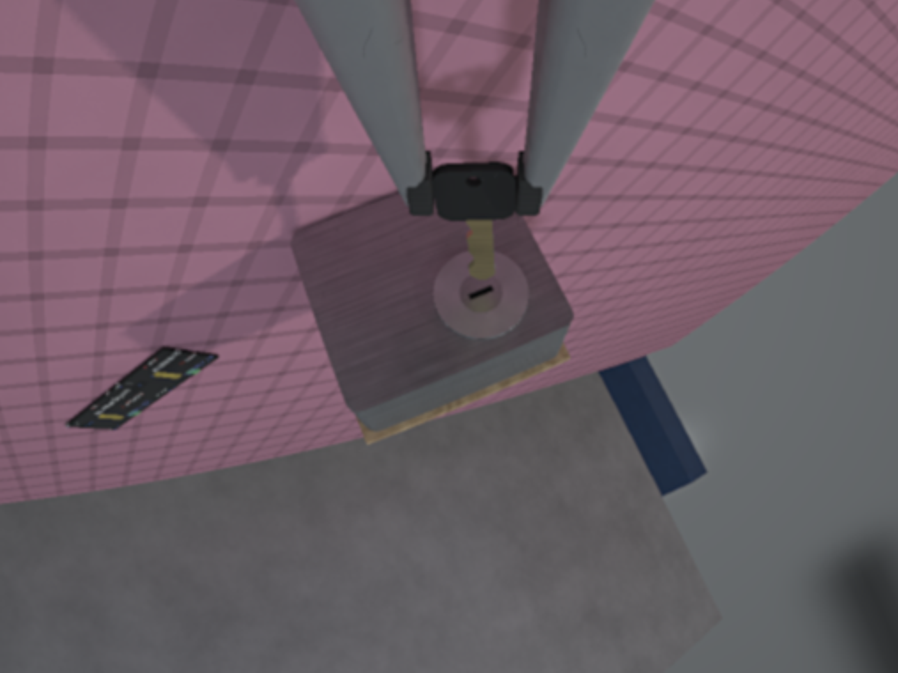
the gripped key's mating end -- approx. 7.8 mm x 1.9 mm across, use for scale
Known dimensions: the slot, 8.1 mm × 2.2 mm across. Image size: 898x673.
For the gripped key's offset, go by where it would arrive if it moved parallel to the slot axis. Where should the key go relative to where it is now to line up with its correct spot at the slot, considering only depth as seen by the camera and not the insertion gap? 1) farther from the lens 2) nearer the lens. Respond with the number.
2

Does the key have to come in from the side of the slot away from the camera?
Yes

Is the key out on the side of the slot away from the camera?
Yes

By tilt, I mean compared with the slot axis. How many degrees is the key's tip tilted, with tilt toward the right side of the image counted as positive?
3°

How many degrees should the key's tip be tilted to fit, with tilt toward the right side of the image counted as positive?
-3°

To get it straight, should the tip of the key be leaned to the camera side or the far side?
Lean it 7° to the far side.

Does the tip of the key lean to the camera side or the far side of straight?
It leans to the camera side, by 7°.

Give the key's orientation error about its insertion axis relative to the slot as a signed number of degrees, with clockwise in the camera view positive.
24°
